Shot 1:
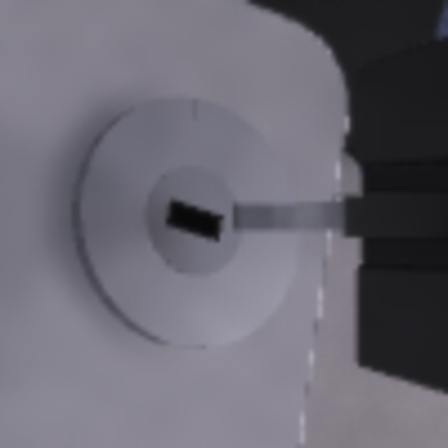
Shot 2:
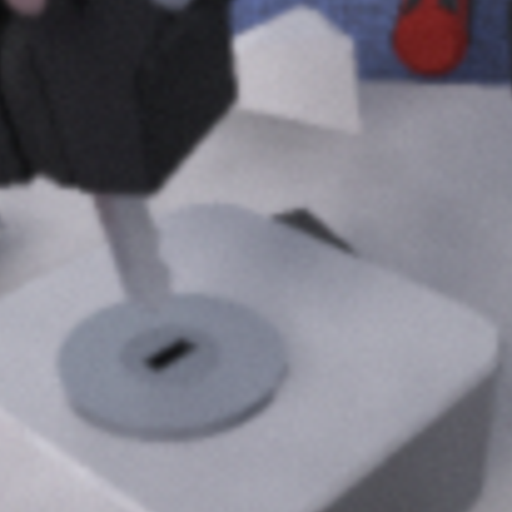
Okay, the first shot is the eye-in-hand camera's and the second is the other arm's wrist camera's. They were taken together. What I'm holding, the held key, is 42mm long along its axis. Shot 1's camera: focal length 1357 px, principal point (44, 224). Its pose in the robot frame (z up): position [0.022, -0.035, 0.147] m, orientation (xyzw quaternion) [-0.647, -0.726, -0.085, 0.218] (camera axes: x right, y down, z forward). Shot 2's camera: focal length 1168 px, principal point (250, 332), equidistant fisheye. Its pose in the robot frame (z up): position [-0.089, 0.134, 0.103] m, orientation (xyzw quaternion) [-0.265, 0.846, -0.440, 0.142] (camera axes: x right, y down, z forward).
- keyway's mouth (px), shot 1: (194, 220)
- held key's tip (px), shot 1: (239, 216)
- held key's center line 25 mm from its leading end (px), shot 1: (419, 215)
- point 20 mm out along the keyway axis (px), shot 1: (298, 188)
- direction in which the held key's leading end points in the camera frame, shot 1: [-0.56, 0.00, 0.83]
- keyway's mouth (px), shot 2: (170, 355)
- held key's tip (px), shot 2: (157, 305)
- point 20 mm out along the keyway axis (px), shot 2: (162, 216)
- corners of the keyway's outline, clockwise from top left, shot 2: (140, 362), (181, 337), (199, 347), (158, 372)
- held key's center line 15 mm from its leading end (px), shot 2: (124, 203)
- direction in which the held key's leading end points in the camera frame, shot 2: [0.21, 0.77, 0.61]
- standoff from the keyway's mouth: 7.8 mm
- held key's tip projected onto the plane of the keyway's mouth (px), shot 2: (160, 356)
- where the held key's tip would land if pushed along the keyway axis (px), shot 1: (201, 228)

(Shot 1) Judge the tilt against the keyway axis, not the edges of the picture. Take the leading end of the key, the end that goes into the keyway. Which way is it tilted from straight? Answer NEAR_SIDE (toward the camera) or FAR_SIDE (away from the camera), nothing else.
NEAR_SIDE

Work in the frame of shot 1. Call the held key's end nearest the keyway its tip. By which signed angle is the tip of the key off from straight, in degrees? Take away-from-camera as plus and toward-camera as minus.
-6°

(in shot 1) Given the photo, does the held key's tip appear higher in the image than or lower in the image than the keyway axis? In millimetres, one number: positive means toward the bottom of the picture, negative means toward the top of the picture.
1.1

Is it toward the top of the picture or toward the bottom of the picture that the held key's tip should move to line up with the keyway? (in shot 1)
up

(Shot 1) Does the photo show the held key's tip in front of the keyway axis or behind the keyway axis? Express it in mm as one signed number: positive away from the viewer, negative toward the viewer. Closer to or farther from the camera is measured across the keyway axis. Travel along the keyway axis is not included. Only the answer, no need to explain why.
0.6

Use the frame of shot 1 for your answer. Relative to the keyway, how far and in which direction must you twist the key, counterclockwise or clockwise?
Twist it 17° clockwise.

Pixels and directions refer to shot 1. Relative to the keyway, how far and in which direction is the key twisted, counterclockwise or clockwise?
It's twisted 17° counterclockwise.

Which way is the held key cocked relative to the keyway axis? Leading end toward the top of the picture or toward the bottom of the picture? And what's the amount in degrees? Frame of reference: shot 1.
up, 11°

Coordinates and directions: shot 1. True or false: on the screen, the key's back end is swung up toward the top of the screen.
False
